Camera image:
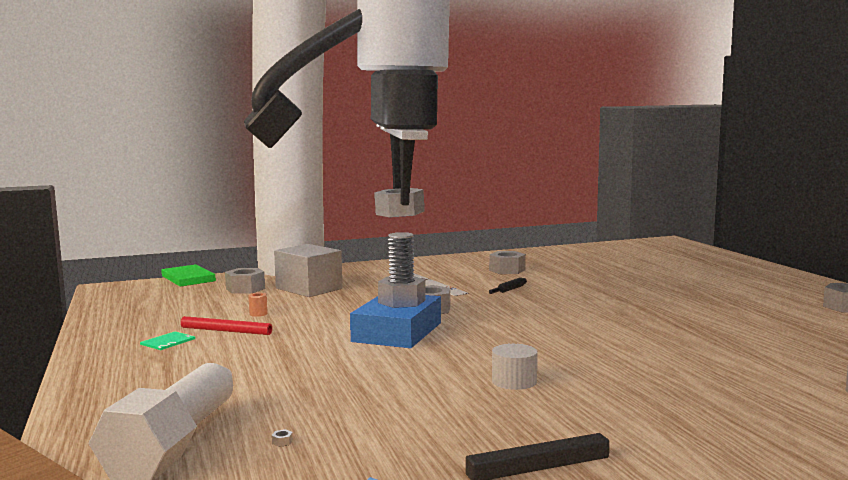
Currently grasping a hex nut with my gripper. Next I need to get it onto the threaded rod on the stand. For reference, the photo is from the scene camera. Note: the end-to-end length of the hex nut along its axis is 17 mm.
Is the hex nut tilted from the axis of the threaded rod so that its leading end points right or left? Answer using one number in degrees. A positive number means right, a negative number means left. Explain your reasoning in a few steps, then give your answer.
Leading end at [400, 213]
10 mm back along its center line: [399, 200]
If it were straight, that would be at [400, 200]
The difference has a component of 0.6 px left
At about 1.33 px/mm, that's 0.6 / 1.33 = 0.5 mm
Its upper end leans asin(0.5 / 10) = 3° that way, so its leading end points right
So: 3
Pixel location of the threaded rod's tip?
[400, 234]
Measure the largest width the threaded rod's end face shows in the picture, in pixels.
24 px
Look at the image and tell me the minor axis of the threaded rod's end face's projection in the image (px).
4 px
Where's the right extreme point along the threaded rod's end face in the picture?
[412, 234]
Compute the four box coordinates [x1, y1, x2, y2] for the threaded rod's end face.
[388, 232, 412, 236]
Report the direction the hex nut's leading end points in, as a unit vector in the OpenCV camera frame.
[0.06, 0.98, 0.19]
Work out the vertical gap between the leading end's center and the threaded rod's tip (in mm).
16.2 mm
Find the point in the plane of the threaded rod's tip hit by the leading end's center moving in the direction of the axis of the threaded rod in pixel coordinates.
[400, 234]
